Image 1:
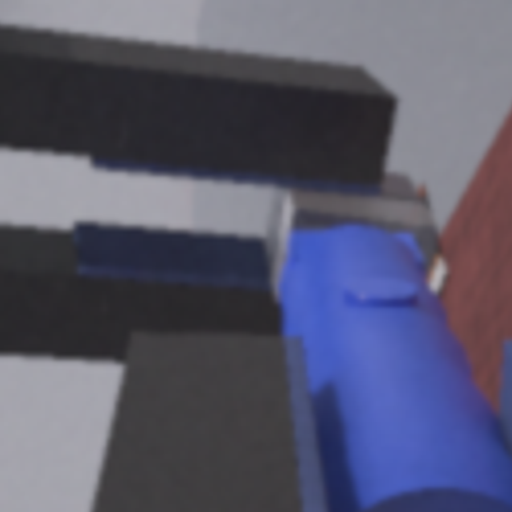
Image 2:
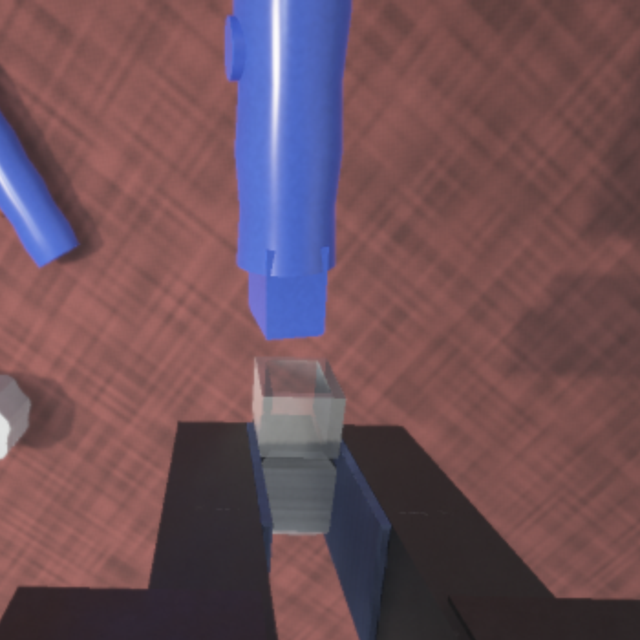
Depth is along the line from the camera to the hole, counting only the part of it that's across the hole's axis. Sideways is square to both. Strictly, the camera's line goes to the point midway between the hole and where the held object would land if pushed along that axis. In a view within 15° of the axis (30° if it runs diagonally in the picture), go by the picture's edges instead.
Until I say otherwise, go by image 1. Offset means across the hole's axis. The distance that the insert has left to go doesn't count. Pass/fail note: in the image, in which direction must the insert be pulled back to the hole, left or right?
Right

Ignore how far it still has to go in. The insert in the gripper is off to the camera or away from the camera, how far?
To the camera, 4 mm.

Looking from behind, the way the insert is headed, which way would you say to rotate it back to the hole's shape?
Clockwise.

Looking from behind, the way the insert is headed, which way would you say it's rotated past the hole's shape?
Counterclockwise.

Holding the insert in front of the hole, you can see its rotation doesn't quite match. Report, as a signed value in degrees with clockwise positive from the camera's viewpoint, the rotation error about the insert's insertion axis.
-7 degrees

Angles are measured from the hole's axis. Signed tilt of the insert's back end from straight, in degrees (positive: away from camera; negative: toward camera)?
-4°

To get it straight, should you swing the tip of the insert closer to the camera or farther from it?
closer

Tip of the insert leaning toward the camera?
No
